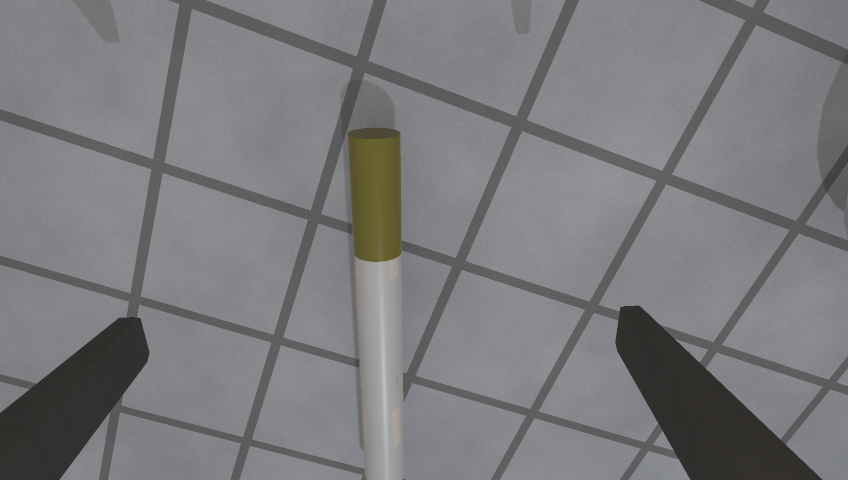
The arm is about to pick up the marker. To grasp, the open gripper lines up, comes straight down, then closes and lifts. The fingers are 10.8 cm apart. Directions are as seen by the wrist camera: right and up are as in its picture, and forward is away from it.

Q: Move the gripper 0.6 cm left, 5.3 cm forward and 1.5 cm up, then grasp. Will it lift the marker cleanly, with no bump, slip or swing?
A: No.
